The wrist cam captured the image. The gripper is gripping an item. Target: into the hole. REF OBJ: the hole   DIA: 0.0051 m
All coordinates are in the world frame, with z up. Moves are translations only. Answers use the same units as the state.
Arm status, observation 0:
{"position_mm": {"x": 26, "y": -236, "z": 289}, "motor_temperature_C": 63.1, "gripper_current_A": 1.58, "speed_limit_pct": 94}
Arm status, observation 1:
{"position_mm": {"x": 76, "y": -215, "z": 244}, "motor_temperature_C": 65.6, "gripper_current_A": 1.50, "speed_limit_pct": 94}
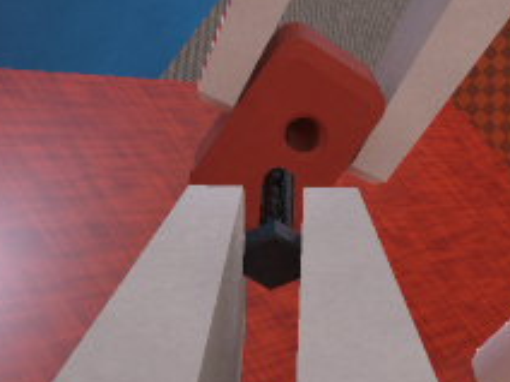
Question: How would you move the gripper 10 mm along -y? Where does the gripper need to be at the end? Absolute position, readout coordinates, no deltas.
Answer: {"x": 76, "y": -225, "z": 244}

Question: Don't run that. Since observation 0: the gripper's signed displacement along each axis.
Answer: {"x": 50, "y": 21, "z": -45}

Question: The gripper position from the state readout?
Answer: {"x": 76, "y": -215, "z": 244}
